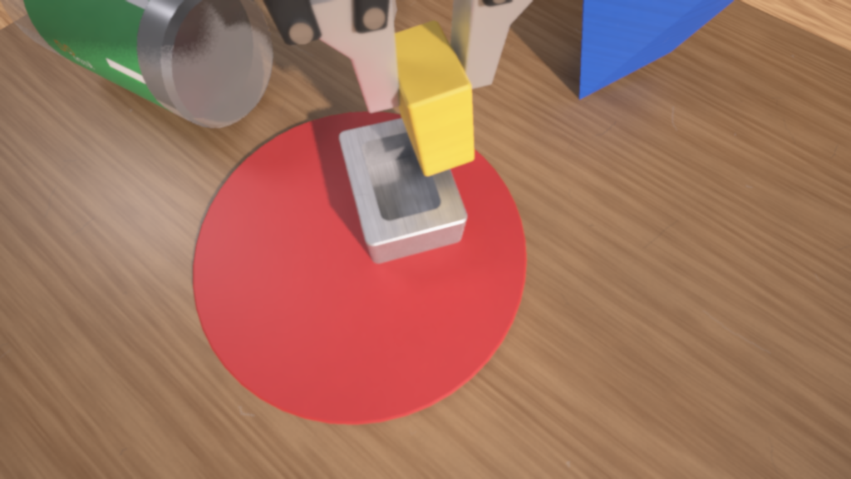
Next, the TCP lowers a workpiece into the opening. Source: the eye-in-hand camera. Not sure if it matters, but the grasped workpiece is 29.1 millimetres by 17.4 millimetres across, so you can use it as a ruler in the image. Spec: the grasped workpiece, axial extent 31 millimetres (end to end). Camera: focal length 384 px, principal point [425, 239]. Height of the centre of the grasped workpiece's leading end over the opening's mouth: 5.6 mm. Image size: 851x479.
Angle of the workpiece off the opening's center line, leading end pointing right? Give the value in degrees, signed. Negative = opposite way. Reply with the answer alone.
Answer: 9

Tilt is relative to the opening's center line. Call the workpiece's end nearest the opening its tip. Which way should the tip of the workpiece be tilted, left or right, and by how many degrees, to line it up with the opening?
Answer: Left, 9 degrees

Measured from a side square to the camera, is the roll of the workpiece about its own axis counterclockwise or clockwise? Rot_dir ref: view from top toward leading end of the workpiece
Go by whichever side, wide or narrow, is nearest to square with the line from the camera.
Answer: Counterclockwise

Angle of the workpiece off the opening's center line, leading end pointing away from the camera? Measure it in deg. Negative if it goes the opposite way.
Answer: -3

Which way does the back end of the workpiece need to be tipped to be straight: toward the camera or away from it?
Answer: The back end needs to be tipped toward the camera.

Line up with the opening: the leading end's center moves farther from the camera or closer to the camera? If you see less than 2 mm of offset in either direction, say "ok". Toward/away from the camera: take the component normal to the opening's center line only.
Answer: Closer
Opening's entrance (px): [400, 173]
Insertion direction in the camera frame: [-0.02, 0.38, 0.93]
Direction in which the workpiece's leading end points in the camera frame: [0.14, 0.42, 0.89]
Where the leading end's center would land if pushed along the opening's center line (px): [435, 147]
